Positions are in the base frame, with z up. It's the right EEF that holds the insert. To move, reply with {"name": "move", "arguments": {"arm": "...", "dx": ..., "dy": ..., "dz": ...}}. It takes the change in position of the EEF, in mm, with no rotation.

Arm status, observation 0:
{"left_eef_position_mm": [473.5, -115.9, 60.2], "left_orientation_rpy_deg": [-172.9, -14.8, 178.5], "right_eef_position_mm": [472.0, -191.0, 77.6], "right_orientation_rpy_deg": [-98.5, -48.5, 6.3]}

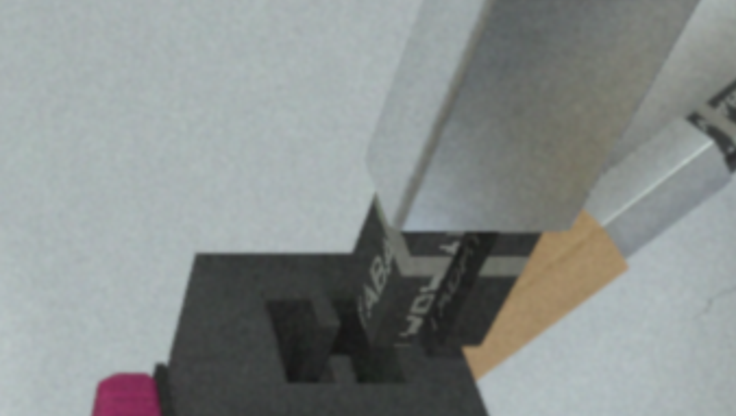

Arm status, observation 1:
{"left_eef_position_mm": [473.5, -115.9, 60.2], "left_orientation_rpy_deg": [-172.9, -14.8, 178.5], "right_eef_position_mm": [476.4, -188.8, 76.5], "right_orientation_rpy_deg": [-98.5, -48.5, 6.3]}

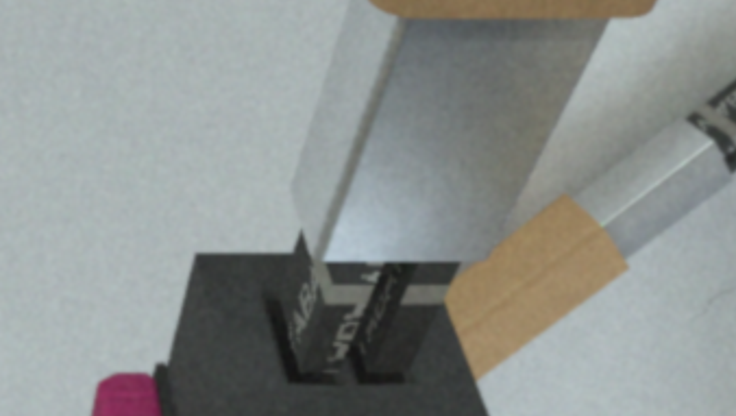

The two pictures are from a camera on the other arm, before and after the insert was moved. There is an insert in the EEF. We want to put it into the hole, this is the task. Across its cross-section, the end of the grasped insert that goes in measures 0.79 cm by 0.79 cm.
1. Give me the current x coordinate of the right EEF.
476.4 mm
